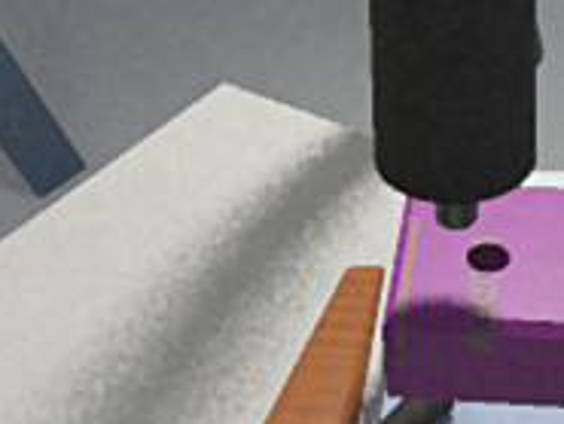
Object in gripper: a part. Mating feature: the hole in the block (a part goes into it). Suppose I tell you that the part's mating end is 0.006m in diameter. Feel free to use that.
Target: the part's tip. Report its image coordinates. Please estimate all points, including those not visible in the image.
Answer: [456, 218]

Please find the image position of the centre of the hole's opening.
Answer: [488, 257]

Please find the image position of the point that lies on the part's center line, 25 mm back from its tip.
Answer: [453, 50]

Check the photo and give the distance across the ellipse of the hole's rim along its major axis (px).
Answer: 45 px

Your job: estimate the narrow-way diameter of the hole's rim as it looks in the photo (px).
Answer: 30 px

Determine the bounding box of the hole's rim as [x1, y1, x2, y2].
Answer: [465, 242, 510, 273]

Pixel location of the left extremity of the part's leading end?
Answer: [434, 217]

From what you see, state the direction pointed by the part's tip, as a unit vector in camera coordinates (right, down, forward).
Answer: [0.04, 0.82, 0.58]

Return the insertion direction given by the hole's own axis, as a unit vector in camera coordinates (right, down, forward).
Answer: [0.03, 0.81, 0.59]

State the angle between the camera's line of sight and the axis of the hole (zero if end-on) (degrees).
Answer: 48°

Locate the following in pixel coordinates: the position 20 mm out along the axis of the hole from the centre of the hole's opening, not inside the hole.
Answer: [490, 145]

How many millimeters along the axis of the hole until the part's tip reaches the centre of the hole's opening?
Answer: 11.9 mm

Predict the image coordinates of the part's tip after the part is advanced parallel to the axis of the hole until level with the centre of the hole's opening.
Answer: [457, 282]

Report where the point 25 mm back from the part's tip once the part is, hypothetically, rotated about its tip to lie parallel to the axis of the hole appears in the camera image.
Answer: [454, 51]

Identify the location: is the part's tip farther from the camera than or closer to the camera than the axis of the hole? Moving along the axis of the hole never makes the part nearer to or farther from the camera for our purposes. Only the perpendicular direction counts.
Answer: Closer

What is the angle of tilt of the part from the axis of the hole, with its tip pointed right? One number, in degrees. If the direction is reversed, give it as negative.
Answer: 0

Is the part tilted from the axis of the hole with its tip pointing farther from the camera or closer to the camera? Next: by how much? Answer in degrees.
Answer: Closer, 1°
